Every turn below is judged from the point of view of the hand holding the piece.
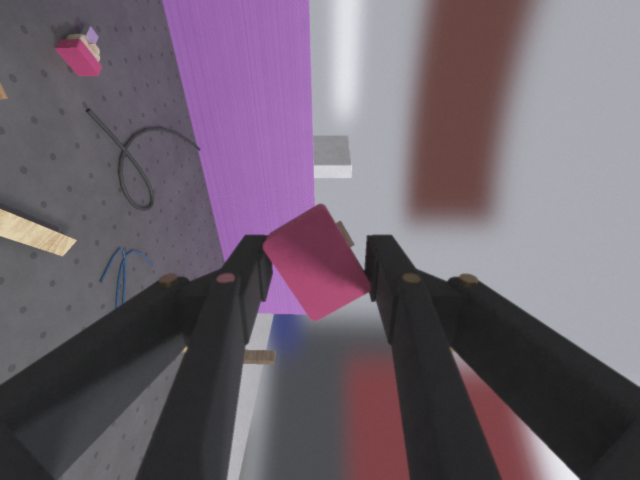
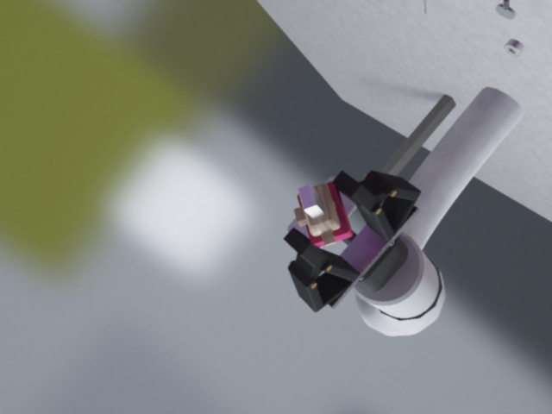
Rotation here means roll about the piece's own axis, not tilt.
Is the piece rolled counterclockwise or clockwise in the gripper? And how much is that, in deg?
31 deg counterclockwise

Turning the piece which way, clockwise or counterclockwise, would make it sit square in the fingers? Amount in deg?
31 deg clockwise

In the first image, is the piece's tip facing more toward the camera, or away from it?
away
